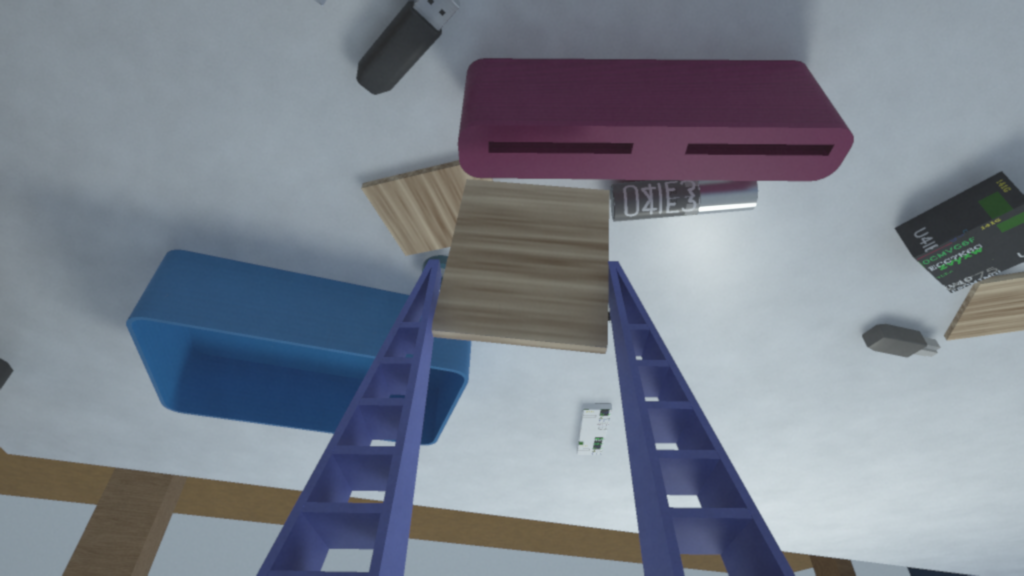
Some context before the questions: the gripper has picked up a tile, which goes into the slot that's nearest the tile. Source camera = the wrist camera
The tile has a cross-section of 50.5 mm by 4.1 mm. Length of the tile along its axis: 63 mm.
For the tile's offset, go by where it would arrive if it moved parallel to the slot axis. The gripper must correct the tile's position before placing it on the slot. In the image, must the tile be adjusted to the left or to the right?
To the right

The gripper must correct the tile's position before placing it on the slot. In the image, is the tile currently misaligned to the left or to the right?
To the left

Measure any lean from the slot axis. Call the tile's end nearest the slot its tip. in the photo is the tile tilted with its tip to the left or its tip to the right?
right

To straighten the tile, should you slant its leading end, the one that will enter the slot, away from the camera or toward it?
away

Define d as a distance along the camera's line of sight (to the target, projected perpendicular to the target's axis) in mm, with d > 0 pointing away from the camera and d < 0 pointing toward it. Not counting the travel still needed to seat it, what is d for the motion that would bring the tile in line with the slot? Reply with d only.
-9

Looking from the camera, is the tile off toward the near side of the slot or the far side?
Far side
